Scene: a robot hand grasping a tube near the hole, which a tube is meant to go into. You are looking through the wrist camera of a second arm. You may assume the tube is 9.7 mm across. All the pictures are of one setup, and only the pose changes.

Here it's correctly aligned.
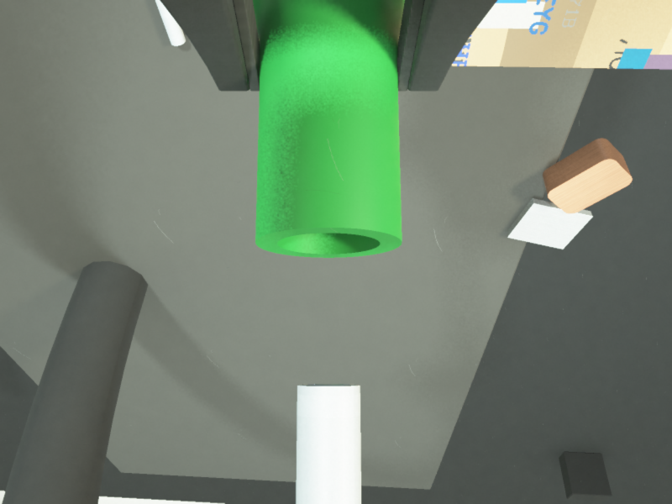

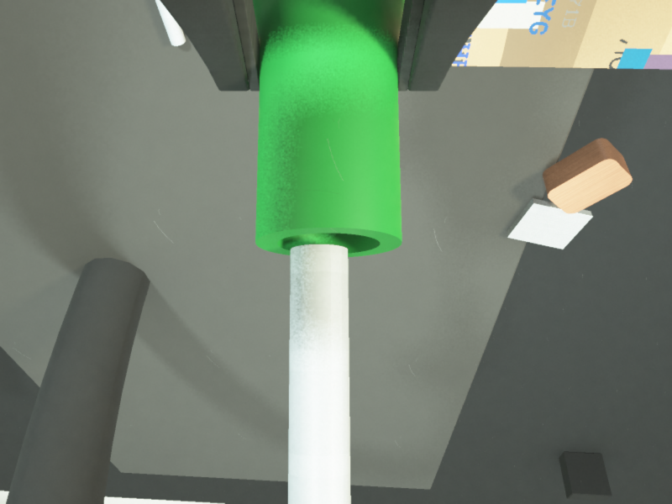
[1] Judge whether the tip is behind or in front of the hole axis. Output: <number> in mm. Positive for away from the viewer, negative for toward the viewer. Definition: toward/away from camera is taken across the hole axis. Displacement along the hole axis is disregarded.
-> 4

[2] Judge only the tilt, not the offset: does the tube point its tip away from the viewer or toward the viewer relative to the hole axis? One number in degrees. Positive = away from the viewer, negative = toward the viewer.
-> -0.3

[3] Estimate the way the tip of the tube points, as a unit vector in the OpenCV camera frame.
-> [0.00, -0.98, 0.19]

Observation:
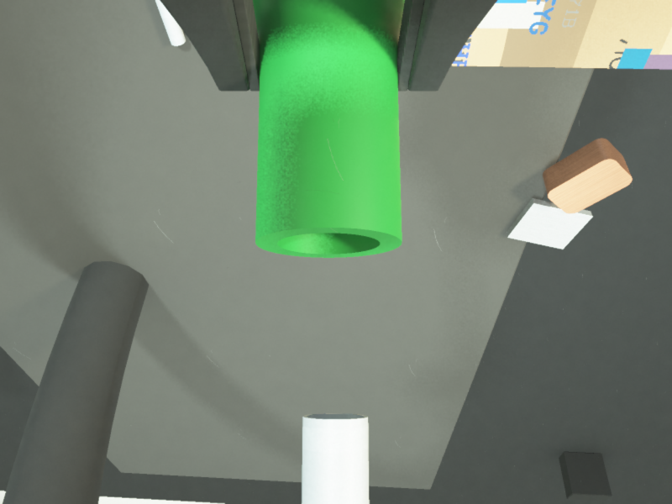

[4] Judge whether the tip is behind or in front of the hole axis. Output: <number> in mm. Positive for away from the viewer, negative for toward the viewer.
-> -3

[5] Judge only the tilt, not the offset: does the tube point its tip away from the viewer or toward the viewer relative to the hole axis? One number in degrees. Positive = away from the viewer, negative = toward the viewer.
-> 0.0

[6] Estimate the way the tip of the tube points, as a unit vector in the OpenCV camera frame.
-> [0.00, -0.98, 0.20]

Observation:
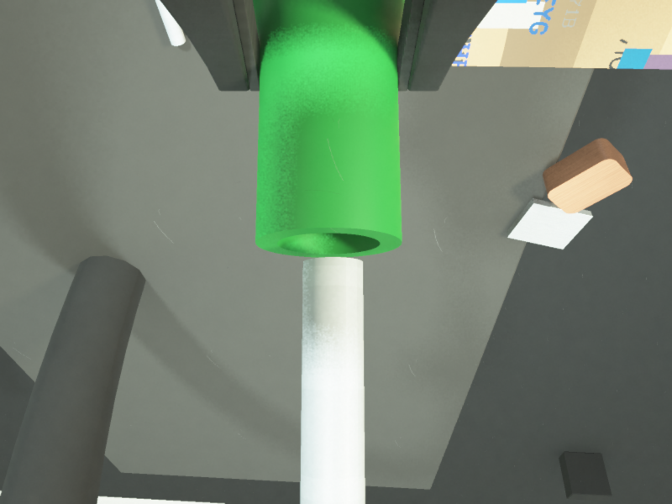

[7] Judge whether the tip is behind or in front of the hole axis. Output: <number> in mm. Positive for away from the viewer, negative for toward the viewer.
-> 1

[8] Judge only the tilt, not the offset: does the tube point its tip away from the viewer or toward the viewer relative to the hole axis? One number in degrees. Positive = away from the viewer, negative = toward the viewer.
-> -0.1

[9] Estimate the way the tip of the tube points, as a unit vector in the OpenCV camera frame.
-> [0.00, -0.98, 0.19]

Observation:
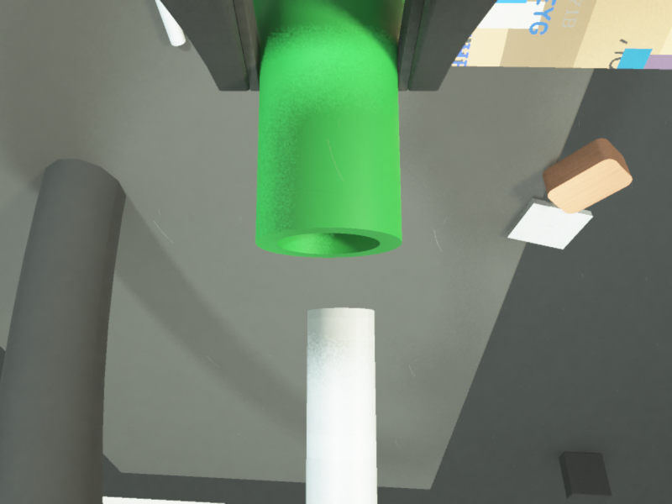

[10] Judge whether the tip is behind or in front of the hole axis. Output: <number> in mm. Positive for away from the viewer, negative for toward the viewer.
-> -7

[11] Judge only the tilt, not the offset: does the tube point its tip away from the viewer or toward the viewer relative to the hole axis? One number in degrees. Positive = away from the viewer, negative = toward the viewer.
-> 0.0

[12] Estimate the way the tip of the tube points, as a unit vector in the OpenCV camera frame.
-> [0.00, -0.98, 0.20]

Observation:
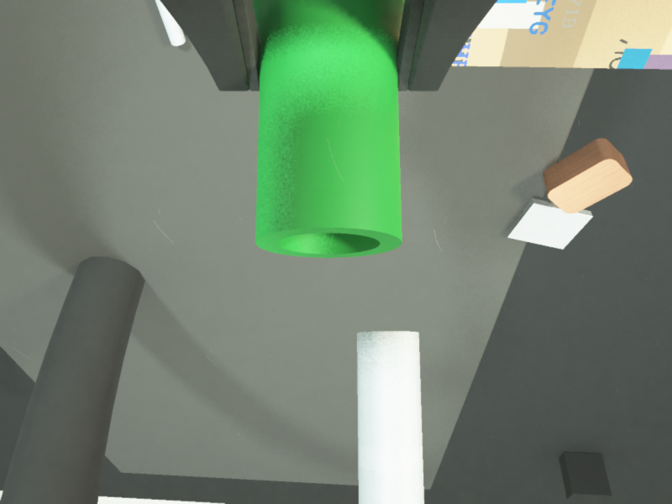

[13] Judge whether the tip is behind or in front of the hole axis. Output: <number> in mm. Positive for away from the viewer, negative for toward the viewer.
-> 1

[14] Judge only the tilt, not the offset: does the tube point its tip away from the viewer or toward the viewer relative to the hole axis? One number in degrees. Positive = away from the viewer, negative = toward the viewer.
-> 0.0

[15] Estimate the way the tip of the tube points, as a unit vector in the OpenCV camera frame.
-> [0.00, -0.98, 0.20]

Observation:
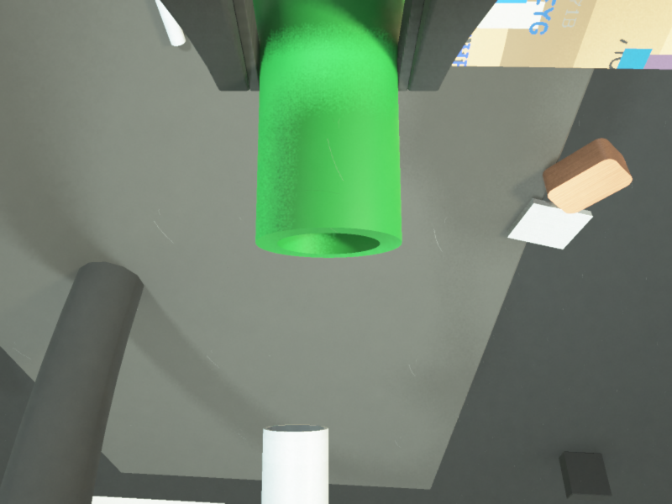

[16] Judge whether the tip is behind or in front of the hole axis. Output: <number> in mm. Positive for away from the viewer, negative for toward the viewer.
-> -2

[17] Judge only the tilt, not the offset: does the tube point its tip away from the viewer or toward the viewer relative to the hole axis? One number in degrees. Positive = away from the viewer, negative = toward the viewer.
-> 0.0

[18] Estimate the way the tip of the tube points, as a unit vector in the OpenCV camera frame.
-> [0.00, -0.98, 0.20]

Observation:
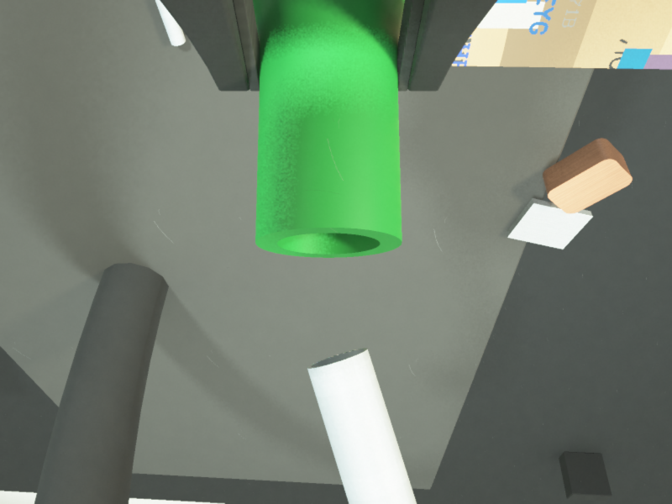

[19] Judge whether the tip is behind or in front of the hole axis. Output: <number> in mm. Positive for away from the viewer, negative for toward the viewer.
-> -1

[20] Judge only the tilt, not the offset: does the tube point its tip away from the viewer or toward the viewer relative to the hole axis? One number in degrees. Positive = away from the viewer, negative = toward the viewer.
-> -6.9

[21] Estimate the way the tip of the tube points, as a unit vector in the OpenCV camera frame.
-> [-0.30, -0.95, 0.08]
